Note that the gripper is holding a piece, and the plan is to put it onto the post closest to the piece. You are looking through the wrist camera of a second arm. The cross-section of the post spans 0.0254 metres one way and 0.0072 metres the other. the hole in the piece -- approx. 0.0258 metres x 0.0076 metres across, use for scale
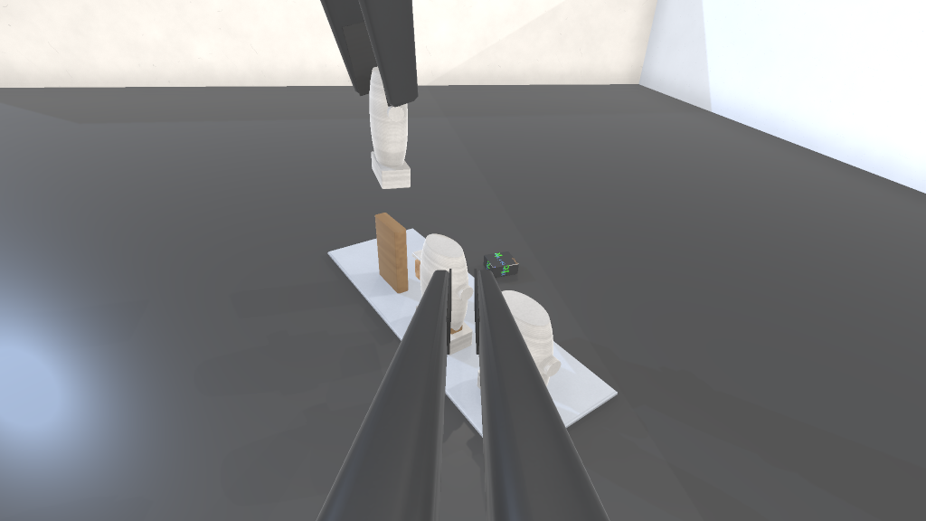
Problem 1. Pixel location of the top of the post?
(390, 222)
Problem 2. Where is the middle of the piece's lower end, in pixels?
(390, 177)
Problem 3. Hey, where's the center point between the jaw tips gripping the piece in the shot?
(385, 97)
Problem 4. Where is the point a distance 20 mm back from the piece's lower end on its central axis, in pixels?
(389, 139)
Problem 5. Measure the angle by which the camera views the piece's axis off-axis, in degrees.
70.5
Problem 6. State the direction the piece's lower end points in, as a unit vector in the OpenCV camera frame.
[-0.05, 0.87, 0.49]
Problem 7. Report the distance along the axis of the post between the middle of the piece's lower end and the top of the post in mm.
27.1 mm
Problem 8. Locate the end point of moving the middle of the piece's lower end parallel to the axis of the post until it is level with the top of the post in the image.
(393, 223)
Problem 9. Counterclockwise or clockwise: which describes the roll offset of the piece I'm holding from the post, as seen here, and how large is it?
Clockwise, 16.1°.
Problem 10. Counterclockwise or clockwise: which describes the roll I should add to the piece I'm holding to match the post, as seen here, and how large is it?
Counterclockwise, 16.1°.
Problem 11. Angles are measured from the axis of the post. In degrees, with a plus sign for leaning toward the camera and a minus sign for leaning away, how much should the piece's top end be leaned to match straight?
+1.9°
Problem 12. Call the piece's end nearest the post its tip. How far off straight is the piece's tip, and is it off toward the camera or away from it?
1.9°, toward the camera
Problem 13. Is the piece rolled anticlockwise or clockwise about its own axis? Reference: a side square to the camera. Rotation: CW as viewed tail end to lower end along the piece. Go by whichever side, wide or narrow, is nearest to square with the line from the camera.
anticlockwise
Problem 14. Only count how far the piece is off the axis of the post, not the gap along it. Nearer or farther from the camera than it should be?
nearer
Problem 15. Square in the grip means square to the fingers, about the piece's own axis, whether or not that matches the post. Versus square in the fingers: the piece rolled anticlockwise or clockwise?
clockwise
